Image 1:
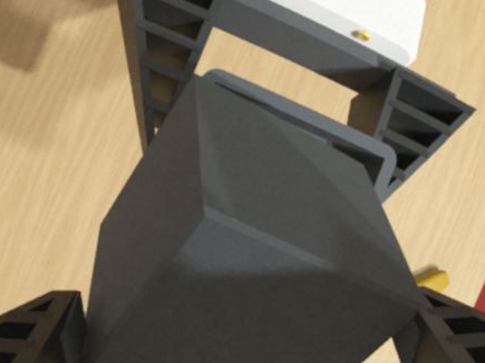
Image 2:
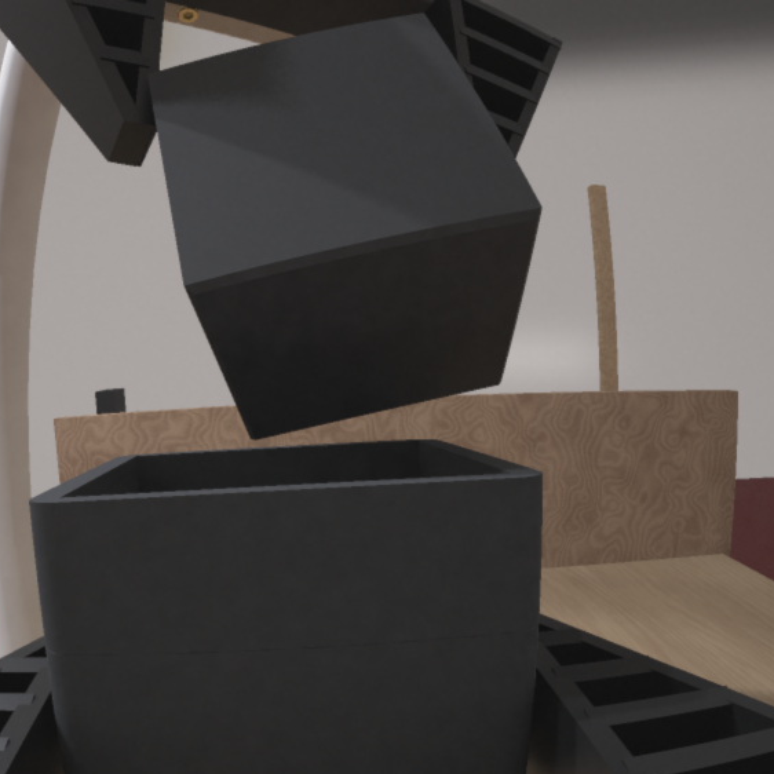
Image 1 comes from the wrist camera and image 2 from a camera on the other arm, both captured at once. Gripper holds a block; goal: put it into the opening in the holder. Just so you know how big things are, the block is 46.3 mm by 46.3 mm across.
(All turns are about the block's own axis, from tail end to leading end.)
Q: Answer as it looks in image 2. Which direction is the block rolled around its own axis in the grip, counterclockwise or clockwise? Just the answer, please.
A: Counterclockwise

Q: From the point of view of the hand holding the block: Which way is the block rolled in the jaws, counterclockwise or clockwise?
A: Clockwise
